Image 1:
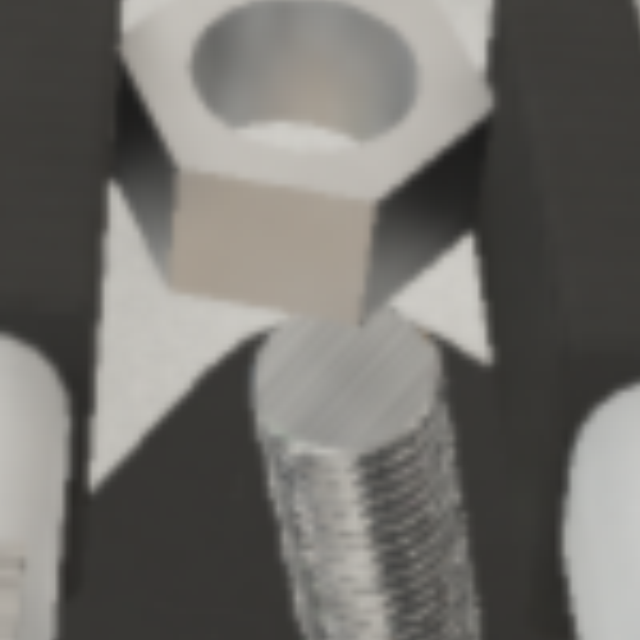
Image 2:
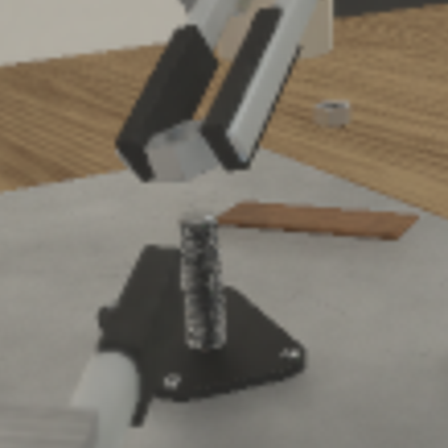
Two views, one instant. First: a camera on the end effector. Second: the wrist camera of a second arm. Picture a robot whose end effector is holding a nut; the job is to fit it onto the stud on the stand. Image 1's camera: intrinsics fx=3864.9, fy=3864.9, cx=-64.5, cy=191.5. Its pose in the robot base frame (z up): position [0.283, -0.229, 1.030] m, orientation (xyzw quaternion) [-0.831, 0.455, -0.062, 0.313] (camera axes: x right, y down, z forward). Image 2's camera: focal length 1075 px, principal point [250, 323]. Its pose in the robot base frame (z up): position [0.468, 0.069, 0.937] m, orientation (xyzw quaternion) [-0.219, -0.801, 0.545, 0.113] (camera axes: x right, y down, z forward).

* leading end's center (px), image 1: [290, 199]
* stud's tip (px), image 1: [344, 373]
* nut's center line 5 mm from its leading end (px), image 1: [298, 125]
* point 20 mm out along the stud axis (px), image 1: [303, 144]
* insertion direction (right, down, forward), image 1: [0.18, 0.58, 0.80]
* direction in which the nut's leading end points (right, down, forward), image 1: [-0.02, 0.72, 0.70]
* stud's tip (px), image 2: [197, 214]
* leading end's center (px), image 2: [193, 167]
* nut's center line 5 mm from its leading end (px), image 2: [186, 147]
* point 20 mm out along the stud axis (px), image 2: [190, 131]
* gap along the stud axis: 12.3 mm
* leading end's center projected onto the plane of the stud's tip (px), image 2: [197, 218]
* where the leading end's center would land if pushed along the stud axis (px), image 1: [316, 335]
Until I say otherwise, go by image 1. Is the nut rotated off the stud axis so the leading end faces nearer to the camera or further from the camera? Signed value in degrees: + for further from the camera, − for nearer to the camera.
-9
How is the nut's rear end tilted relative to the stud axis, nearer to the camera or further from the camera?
further
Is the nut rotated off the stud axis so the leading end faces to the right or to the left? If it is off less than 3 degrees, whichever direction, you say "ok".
left
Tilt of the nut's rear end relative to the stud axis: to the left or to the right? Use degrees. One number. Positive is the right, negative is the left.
+12
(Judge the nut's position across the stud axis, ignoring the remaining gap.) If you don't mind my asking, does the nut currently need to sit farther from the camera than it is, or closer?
closer
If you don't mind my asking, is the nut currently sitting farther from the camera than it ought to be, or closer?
farther
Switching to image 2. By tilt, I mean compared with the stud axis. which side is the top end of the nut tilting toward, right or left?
left
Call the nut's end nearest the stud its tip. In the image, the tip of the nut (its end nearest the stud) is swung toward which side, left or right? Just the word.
right
